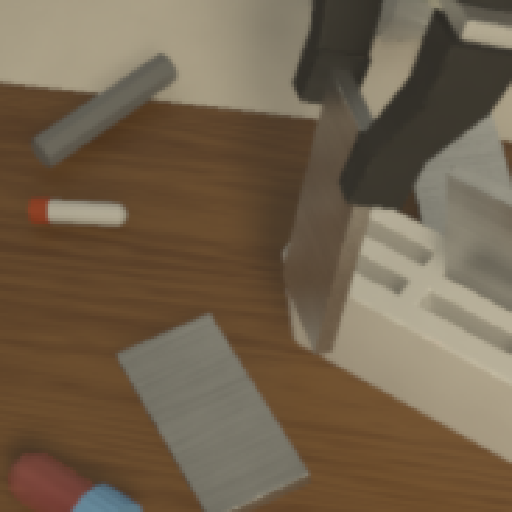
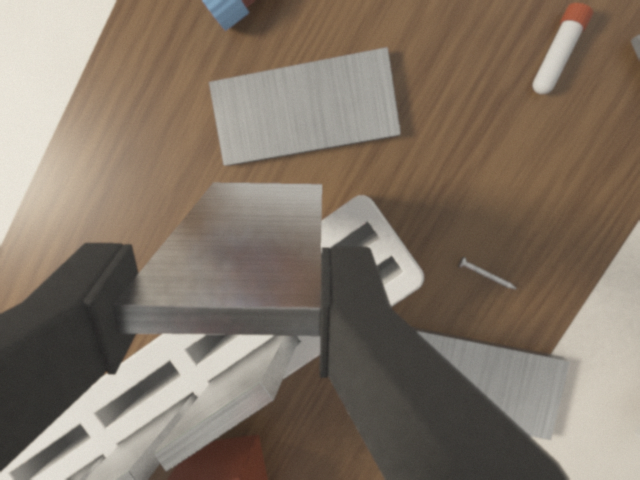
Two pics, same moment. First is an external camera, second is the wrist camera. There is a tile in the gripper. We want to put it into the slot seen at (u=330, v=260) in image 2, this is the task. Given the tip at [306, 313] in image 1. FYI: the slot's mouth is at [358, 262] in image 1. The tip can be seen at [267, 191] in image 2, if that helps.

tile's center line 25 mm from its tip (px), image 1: [320, 257]
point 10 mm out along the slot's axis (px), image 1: [356, 243]
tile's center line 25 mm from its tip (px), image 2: [258, 215]
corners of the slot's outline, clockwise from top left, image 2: [282, 281], [367, 221], [379, 238], [293, 297]
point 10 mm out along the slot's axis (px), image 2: [328, 264]
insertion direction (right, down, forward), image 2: [0.08, -0.09, 0.99]
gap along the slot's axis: 8.1 mm
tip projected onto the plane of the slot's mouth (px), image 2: [272, 192]
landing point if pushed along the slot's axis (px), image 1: [308, 328]
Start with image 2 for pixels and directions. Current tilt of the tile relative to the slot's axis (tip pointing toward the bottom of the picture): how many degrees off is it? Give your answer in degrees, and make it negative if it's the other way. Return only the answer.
-17
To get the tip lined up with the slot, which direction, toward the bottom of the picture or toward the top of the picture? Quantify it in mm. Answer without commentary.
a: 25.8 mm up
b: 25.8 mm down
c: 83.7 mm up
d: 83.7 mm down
b
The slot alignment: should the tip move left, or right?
right
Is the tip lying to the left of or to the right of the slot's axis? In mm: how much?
22.1 mm left
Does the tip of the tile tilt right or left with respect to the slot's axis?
left
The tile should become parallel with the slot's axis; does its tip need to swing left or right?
right
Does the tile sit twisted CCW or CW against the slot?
It sits twisted 37° CW.
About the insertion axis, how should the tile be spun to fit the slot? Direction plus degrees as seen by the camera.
CCW 37°
